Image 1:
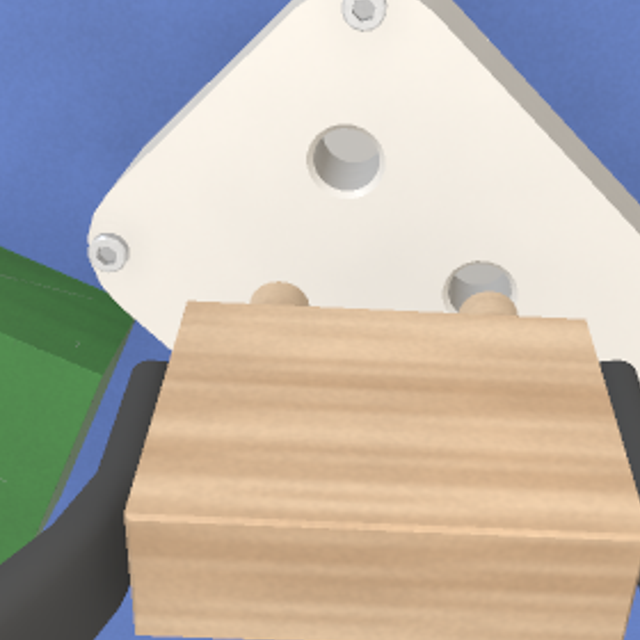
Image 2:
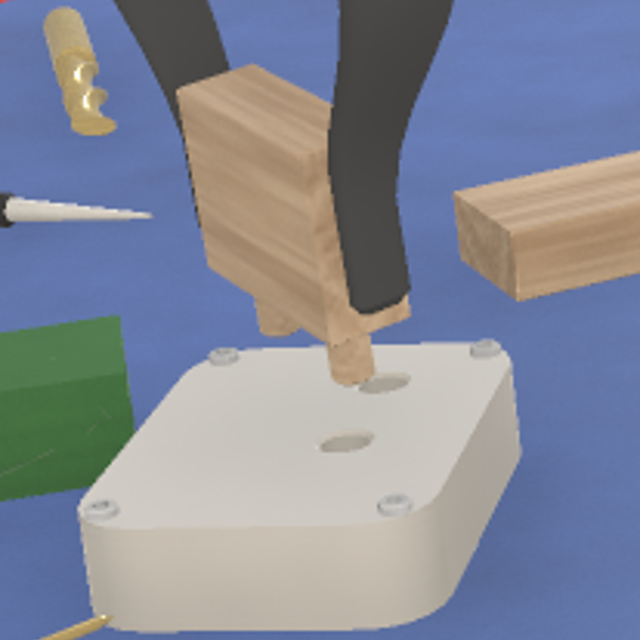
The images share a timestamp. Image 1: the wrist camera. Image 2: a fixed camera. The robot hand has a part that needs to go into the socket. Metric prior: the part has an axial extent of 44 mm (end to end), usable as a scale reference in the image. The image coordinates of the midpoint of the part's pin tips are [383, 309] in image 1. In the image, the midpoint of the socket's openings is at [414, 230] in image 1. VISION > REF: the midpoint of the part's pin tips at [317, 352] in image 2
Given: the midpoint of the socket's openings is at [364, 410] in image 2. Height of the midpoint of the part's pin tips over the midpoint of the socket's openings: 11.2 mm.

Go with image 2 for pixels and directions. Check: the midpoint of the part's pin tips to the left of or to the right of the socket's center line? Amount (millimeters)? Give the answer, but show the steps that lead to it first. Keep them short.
Leading end at [317, 352], socket at [364, 410]
Gap along the axis ≈ 11.2 mm
Pushed straight in, it lands at [325, 415]
Its miss has a component of 39.3 px to the left
Scale that way ≈ 6.05 px/mm
Offset = 39.3 / 6.05 = 6.5 mm
Answer: 6.5 mm left
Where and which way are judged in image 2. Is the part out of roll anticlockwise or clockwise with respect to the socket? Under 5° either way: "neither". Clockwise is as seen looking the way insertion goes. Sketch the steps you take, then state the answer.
Across its leading end, its midline runs from [298, 359] to [335, 345]
Matched to the socket, that would run from [296, 353] to [337, 352]
So it's rolled about 43° anticlockwise
Answer: anticlockwise
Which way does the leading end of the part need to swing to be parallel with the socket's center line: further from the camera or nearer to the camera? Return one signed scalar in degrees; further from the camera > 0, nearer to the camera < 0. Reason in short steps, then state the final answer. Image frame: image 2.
If it were straight, the part would be seen about 70° from end-on
It's seen about 65° from end-on
Its back end leans 70 - 65 = 5° nearer to the camera, so its leading end points further from the camera
Answer: -5
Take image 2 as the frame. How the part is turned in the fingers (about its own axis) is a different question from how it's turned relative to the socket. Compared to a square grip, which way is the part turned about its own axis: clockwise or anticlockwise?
clockwise
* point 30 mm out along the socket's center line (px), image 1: [404, 349]
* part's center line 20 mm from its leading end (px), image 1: [383, 412]
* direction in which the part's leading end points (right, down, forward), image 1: [0.00, -0.50, 0.86]
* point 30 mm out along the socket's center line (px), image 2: [343, 240]
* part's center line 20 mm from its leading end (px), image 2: [298, 243]
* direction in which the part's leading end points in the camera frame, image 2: [0.13, 0.94, 0.31]
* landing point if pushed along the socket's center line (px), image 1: [389, 268]
